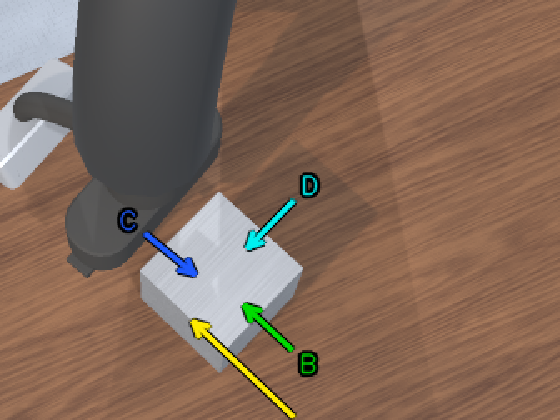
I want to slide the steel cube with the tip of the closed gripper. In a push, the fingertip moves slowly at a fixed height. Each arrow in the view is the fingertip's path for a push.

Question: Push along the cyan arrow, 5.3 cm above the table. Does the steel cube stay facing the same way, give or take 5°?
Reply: Yes.
